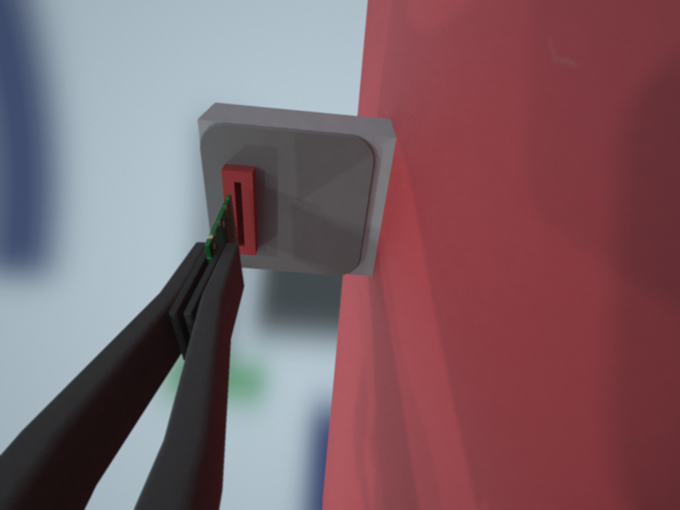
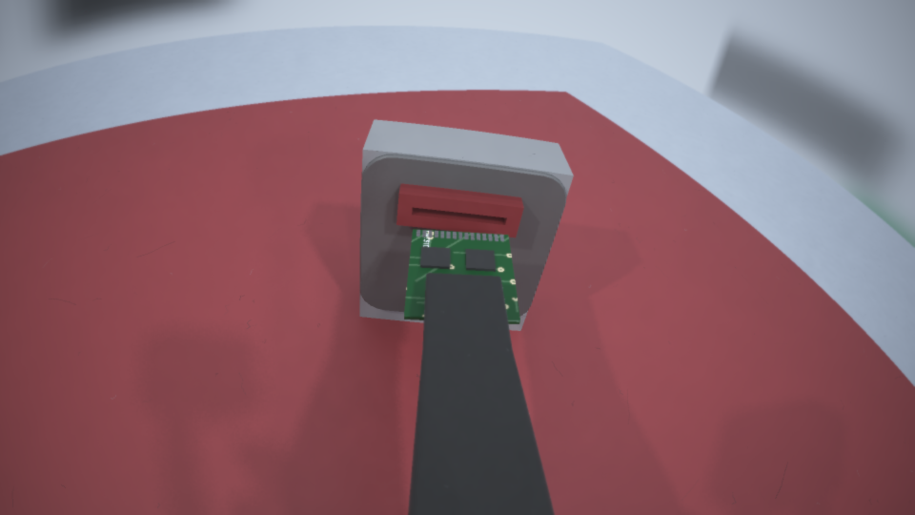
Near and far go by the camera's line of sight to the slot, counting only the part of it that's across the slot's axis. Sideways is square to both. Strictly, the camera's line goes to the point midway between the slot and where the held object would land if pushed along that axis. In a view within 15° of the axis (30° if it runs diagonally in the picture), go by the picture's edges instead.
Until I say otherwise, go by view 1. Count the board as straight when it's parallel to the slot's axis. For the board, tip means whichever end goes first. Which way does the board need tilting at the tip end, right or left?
Right

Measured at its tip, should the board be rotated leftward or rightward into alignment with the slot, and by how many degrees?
Rightward, 2.1°

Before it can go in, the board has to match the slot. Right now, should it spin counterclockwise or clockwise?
clockwise

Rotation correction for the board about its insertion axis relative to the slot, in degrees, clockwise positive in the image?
+3.7

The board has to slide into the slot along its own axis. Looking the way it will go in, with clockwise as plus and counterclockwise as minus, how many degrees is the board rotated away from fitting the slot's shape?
-3.7°
